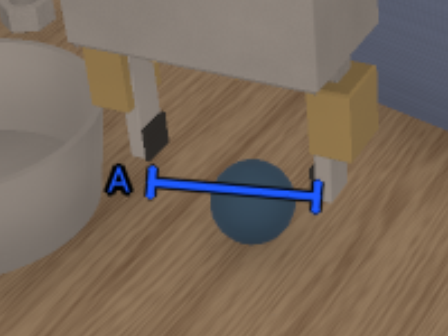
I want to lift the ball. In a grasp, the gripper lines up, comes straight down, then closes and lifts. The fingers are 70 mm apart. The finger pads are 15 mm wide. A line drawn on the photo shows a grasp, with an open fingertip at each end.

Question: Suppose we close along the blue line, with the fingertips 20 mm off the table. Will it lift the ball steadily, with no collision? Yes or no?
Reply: Yes
